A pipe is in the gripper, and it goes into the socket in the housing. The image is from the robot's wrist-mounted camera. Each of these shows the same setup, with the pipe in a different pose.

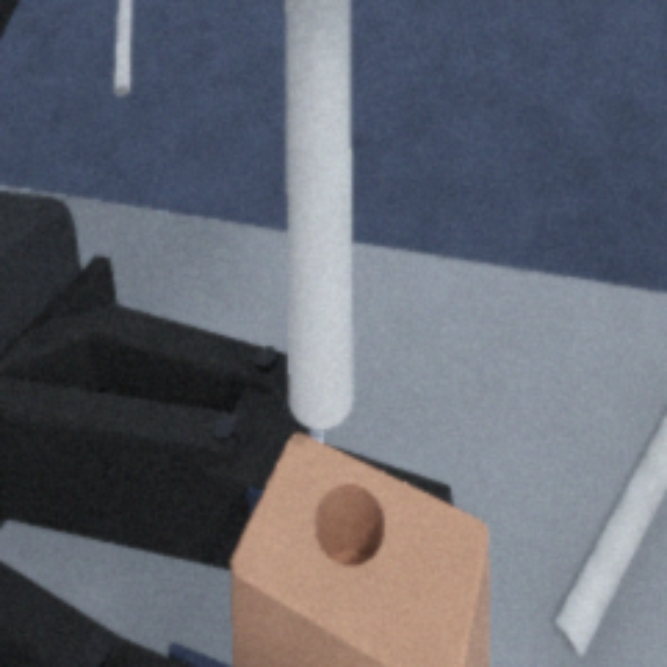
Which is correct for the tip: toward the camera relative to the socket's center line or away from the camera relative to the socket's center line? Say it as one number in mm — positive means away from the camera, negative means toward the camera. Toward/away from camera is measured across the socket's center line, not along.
2.1
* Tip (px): [320, 396]
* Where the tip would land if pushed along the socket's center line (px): [321, 506]

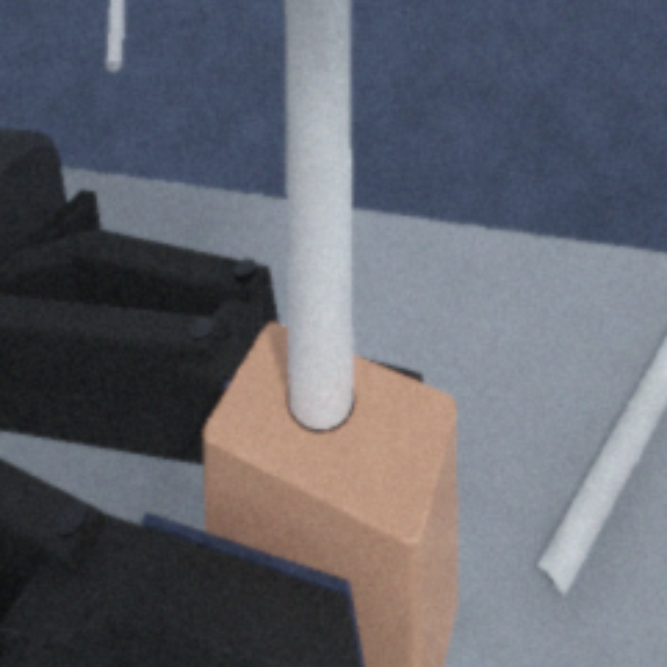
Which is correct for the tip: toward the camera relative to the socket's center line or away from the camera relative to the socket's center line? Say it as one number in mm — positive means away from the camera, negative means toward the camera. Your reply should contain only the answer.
0.0
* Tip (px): [320, 396]
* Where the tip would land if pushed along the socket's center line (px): [320, 397]

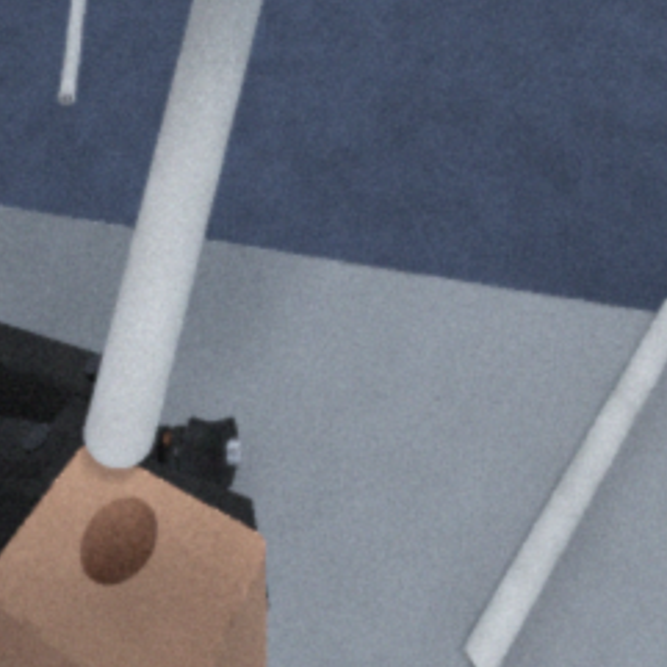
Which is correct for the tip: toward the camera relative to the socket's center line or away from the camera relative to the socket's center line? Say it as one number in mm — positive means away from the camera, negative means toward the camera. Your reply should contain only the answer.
0.1
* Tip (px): [119, 432]
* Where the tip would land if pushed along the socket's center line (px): [120, 537]

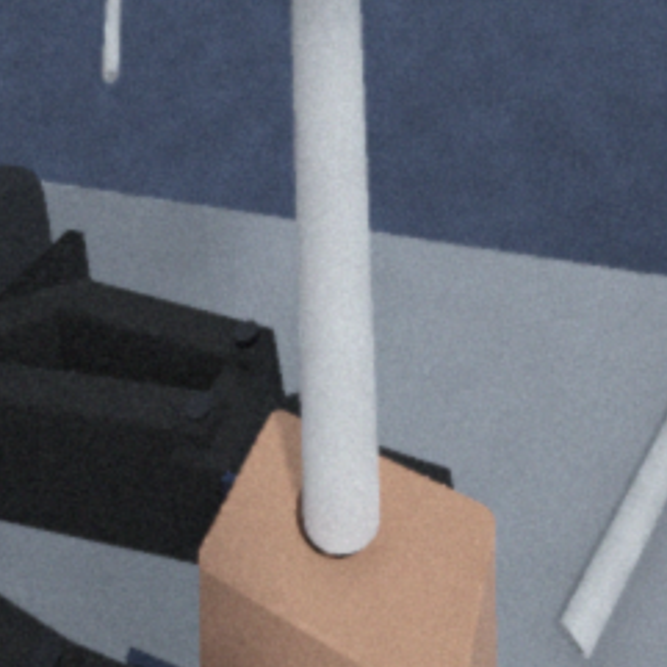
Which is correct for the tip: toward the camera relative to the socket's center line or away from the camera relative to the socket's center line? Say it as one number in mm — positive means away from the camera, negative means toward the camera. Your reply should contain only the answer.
-1.3
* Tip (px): [341, 515]
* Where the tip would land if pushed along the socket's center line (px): [341, 522]
